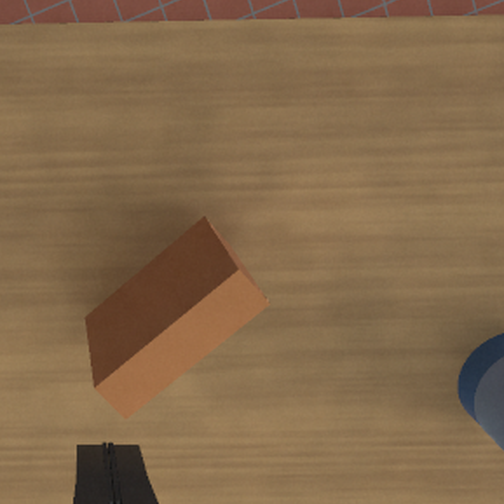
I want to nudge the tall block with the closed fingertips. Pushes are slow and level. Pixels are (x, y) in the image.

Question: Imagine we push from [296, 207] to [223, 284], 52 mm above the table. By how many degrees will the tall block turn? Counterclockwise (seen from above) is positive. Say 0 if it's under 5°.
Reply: 0
